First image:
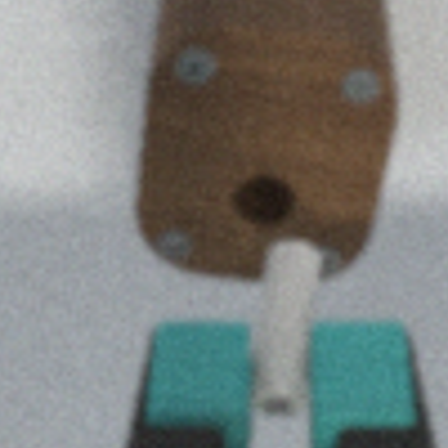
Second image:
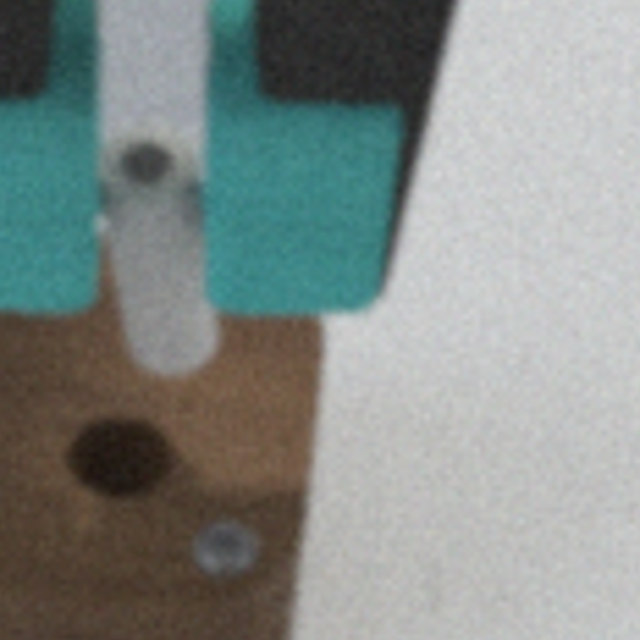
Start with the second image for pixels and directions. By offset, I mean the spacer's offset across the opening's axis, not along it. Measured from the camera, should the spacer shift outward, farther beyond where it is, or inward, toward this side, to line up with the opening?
Inward
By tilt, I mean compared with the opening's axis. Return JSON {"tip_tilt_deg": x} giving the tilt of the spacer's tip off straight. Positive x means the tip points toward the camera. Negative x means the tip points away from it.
{"tip_tilt_deg": -13.8}
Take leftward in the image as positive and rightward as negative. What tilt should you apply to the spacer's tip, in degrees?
5.6°
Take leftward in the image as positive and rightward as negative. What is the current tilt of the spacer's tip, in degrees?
-5.6°
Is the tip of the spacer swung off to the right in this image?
Yes.
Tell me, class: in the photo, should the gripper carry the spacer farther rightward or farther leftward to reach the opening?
It should carry it farther leftward.
